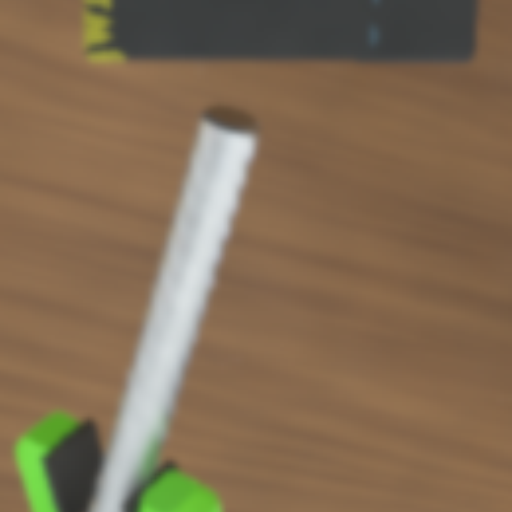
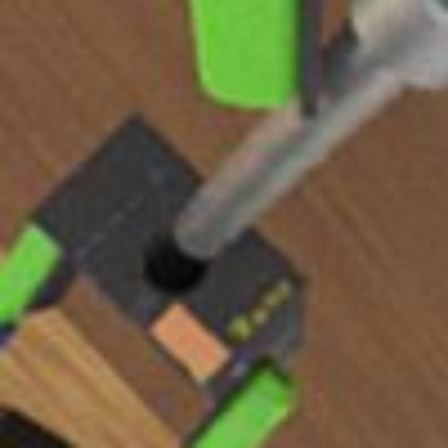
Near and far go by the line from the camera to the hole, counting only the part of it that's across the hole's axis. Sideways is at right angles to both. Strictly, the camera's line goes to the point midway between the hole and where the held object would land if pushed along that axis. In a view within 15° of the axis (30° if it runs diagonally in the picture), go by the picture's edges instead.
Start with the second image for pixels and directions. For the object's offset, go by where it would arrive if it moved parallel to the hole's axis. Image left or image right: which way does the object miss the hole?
Image right
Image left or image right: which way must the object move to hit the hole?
Image left
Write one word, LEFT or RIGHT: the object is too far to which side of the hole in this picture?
RIGHT
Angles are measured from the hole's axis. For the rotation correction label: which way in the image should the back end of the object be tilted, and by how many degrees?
Left, 18°
